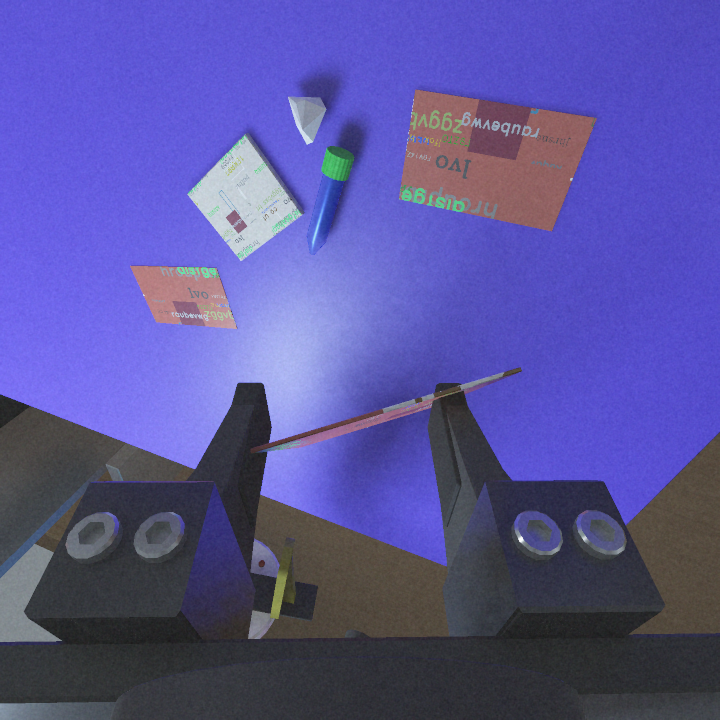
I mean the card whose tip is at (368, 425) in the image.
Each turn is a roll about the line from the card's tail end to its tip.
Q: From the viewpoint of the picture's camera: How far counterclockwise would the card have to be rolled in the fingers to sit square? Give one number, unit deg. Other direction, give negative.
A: -16.8
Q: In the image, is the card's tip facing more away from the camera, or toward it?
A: away
